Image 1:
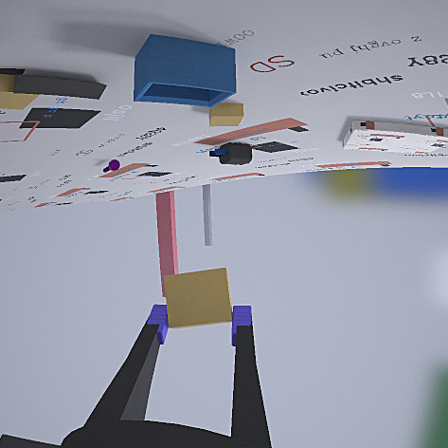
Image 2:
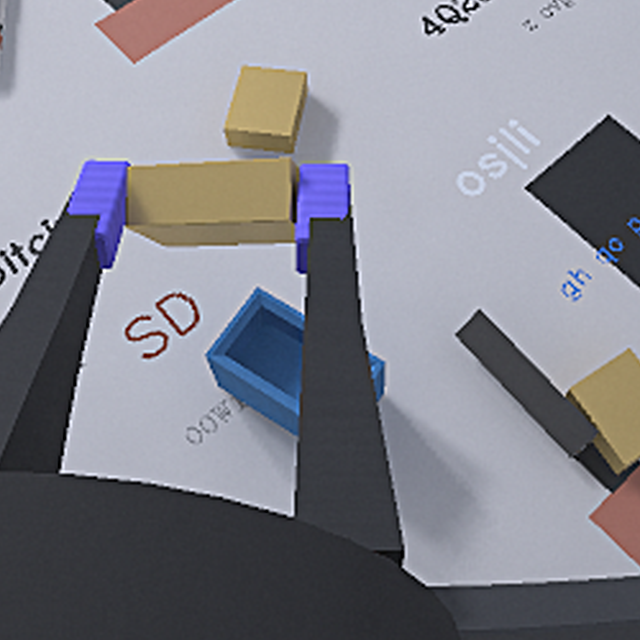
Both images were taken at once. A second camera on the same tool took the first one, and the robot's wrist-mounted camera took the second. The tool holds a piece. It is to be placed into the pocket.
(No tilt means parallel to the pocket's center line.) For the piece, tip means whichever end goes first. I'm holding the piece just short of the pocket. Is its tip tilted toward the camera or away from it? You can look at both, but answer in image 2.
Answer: Away from the camera.

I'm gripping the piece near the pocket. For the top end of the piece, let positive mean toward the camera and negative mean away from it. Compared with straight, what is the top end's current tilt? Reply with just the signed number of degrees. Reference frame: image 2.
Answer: 19

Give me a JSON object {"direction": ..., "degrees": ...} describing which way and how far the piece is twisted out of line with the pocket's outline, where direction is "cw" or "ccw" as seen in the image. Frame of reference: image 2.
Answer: {"direction": "ccw", "degrees": 33}

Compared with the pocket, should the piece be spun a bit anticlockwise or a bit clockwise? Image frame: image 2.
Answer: clockwise

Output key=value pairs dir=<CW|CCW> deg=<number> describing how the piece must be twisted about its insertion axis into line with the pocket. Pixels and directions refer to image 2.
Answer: dir=CW deg=33

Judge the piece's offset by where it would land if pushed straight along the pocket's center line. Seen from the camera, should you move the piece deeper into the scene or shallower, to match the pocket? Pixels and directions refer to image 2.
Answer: Deeper

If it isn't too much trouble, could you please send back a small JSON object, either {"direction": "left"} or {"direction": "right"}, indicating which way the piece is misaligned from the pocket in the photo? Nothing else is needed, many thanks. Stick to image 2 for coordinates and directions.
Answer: {"direction": "left"}

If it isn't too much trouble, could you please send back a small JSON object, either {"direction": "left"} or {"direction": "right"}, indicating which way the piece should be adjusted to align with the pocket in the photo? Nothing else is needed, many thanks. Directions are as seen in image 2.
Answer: {"direction": "right"}

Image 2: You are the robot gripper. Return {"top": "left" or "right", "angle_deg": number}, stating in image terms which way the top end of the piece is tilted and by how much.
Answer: {"top": "left", "angle_deg": 10}

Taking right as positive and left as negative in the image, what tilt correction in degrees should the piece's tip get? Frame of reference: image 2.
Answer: -10°
